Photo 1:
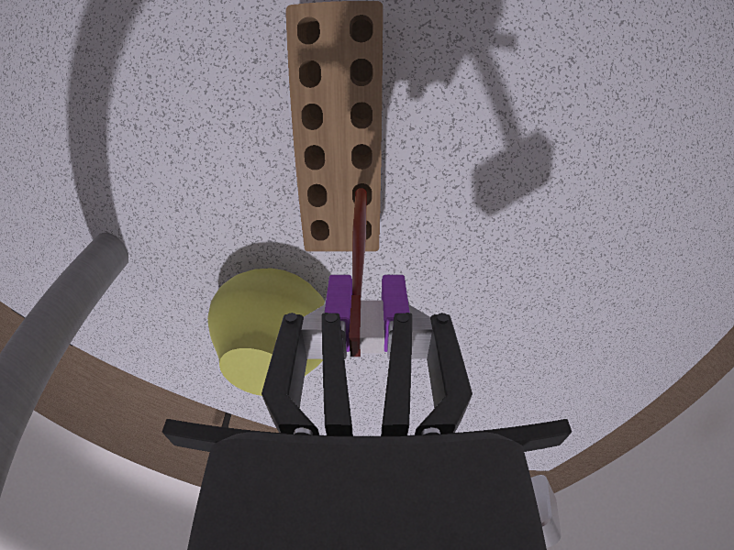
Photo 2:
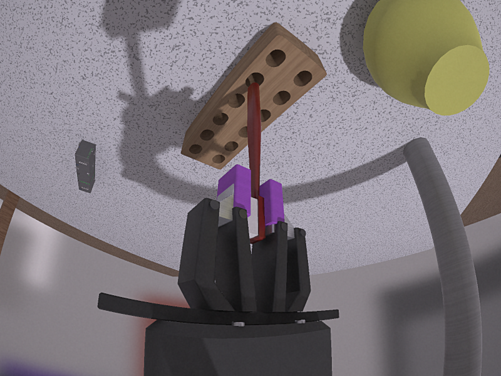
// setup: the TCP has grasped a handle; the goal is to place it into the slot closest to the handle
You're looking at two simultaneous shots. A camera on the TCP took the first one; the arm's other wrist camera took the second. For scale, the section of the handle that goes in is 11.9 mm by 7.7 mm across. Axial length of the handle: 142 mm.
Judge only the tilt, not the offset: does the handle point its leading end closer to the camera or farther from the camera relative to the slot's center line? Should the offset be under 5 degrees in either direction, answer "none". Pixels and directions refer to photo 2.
none

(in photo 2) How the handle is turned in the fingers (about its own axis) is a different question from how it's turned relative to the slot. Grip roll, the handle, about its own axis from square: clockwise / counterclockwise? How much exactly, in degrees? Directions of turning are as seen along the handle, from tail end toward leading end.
0.0 degrees

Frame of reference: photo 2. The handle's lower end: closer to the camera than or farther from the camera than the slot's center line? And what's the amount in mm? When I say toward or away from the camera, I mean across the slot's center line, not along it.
farther, 2.6 mm

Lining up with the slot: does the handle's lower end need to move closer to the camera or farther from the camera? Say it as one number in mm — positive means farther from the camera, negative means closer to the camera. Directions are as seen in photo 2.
-2.6

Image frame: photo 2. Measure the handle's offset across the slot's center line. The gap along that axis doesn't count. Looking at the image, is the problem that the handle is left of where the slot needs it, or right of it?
It's left of it.

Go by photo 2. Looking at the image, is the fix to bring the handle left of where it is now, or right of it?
The fix is to bring it right.
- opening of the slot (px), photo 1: [362, 195]
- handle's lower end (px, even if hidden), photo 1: [361, 193]
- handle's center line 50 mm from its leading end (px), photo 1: [359, 227]
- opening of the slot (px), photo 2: [254, 80]
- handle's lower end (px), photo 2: [253, 85]
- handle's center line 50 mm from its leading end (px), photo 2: [254, 121]
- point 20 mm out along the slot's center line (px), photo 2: [255, 92]
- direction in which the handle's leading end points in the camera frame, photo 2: [0.00, -0.85, 0.53]
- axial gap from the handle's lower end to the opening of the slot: 3.9 mm
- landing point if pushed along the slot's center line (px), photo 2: [253, 83]
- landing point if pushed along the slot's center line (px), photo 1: [361, 191]
